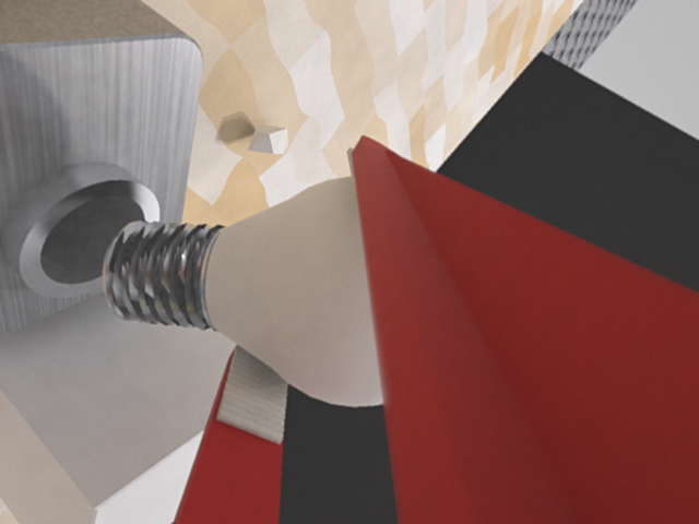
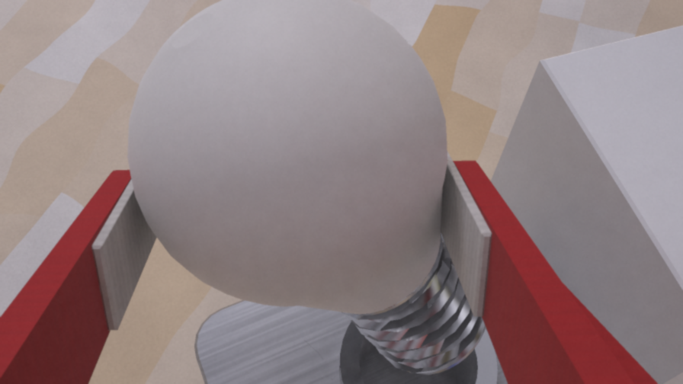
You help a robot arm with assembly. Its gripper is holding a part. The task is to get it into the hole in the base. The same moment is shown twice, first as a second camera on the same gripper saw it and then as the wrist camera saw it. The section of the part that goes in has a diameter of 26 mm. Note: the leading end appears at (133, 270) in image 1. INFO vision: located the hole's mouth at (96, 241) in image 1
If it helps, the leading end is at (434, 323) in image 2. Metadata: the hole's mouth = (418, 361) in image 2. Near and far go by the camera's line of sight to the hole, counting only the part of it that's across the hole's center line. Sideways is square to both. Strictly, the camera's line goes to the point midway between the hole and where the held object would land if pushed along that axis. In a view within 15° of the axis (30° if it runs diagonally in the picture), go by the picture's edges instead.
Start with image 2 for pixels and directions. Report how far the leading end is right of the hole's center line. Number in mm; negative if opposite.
0.0

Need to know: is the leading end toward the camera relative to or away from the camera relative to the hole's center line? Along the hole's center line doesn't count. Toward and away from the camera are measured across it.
away

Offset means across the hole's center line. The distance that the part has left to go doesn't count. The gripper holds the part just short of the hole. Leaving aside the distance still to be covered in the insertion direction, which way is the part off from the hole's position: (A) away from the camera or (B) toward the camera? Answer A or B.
A

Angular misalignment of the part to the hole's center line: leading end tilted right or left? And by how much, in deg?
35° right

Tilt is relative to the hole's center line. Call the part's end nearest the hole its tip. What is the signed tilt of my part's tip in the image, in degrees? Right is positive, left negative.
35°

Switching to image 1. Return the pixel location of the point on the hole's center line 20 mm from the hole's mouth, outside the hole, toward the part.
(147, 292)

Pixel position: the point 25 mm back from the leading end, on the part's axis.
(226, 278)

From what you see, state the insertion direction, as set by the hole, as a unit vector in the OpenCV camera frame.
[-0.74, -0.60, 0.30]

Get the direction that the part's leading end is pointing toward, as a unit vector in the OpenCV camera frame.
[-0.98, -0.07, 0.19]

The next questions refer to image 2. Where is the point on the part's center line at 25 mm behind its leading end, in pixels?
(380, 258)

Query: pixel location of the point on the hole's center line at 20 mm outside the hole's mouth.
(430, 332)

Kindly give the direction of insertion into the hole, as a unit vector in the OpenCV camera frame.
[-0.02, 0.51, 0.86]

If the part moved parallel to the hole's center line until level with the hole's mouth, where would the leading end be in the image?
(429, 336)

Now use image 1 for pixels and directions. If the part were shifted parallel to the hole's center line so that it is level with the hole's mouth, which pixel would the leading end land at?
(112, 249)

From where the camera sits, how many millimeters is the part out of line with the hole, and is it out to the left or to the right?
1.3 mm, to the right
